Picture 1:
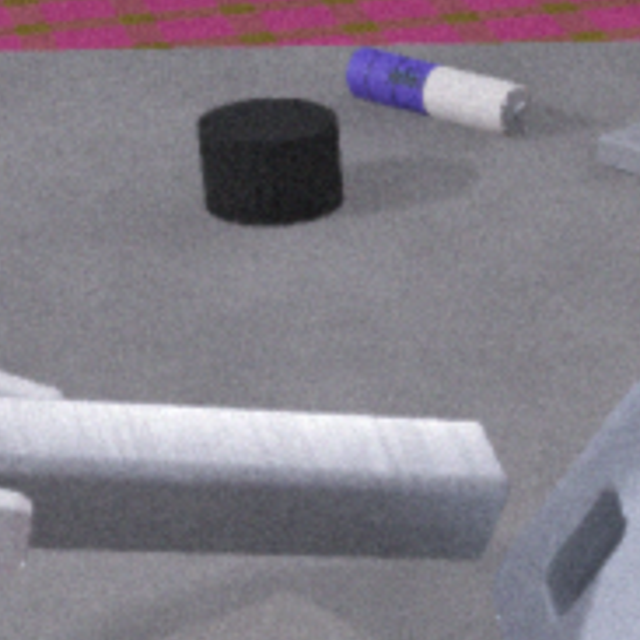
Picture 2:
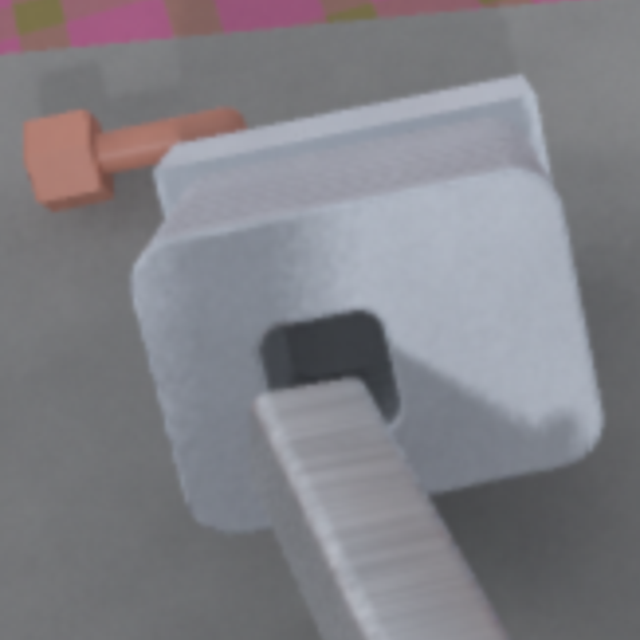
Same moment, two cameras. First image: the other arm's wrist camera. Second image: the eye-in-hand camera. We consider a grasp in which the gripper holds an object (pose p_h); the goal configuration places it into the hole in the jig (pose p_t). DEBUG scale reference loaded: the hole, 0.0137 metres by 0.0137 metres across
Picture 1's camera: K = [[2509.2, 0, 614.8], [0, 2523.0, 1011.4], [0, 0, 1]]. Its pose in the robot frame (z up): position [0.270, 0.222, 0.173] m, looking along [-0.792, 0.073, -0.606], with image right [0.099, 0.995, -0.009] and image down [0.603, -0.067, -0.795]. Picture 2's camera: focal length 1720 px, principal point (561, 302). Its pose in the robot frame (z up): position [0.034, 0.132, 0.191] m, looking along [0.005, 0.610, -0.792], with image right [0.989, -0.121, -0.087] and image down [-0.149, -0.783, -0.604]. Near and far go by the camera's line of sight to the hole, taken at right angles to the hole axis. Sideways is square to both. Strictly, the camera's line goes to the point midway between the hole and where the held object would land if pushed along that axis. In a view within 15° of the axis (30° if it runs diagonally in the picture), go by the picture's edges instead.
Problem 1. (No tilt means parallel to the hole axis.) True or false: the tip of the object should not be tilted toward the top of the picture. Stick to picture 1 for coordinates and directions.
True
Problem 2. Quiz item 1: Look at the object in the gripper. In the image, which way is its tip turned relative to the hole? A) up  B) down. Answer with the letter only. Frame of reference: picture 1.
A
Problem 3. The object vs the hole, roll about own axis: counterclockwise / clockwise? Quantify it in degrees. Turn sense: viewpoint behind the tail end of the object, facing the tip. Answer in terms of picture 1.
11° clockwise
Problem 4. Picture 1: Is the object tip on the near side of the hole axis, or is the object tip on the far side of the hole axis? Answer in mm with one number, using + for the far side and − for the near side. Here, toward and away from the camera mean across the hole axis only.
2.5
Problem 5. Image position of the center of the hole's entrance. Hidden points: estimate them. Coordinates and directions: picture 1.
(581, 551)
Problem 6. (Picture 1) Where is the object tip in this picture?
(482, 492)
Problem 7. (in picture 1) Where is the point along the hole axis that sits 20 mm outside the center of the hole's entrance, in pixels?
(440, 462)
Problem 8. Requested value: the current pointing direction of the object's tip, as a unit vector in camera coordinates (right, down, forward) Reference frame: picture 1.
[0.88, -0.06, 0.47]
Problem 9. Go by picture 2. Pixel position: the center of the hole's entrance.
(330, 379)
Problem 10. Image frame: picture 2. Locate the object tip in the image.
(305, 429)
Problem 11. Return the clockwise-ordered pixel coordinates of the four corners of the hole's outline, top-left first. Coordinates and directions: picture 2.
(253, 332), (379, 306), (405, 425), (282, 450)
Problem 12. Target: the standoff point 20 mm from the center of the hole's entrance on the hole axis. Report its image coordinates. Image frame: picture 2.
(323, 436)
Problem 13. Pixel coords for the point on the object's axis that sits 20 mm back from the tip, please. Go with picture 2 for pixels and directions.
(369, 554)
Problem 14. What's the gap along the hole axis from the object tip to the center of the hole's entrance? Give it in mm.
13.0 mm
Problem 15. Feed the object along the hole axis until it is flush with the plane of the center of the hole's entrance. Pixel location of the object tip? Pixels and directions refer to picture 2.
(311, 392)
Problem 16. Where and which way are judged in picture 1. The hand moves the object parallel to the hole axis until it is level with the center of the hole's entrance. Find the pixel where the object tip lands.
(573, 548)
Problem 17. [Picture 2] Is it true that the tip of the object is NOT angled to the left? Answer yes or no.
no
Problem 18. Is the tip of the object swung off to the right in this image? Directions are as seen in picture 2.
No.
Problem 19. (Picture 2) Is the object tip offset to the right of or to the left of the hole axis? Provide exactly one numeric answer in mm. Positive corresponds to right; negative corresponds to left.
-1.8
